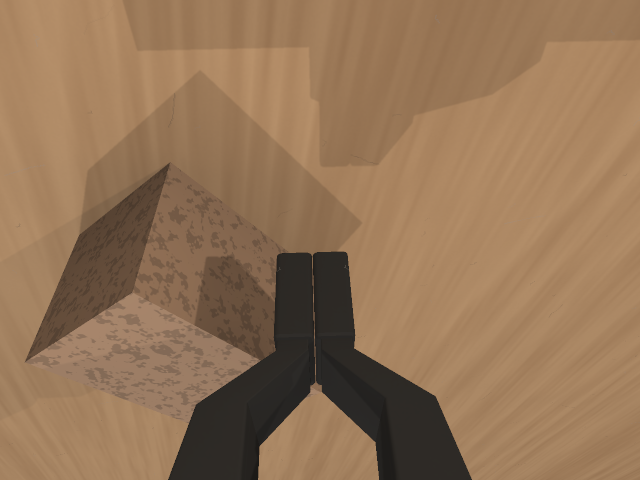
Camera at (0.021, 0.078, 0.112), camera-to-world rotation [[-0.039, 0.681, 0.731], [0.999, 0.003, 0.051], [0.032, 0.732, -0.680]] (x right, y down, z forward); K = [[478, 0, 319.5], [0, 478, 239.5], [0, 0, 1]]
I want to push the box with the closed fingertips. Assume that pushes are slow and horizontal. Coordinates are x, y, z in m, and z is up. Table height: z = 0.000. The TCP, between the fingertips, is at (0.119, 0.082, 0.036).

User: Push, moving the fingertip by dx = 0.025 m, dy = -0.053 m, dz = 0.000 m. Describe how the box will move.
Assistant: It slides, and turns counterclockwise by about 35° (seen from above).

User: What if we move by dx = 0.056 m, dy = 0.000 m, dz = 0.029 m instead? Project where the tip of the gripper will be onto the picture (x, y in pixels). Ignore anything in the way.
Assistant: (309, 468)

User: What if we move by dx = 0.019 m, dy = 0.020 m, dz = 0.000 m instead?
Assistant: (381, 320)

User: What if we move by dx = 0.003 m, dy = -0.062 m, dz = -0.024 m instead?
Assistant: (97, 222)

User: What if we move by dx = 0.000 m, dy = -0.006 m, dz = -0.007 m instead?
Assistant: (290, 260)

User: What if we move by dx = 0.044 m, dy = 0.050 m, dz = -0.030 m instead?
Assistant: (441, 290)

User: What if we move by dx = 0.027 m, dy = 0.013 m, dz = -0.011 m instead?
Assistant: (351, 304)

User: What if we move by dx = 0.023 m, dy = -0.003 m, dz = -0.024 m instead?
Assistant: (301, 267)
